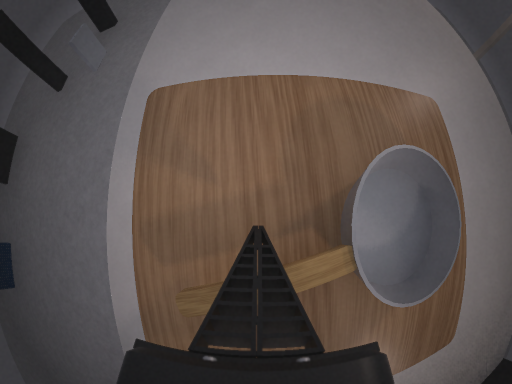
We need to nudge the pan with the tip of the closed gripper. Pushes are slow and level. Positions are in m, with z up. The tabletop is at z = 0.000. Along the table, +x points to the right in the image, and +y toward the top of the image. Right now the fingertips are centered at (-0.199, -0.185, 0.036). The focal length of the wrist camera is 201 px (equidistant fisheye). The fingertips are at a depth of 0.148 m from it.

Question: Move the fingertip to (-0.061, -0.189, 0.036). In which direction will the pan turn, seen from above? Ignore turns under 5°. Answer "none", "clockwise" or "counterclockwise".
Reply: none

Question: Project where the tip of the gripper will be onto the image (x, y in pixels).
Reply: (407, 228)

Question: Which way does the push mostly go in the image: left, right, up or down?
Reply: right

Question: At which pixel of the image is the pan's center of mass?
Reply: (394, 229)

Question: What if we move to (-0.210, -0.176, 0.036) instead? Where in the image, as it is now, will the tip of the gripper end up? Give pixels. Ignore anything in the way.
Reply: (243, 219)
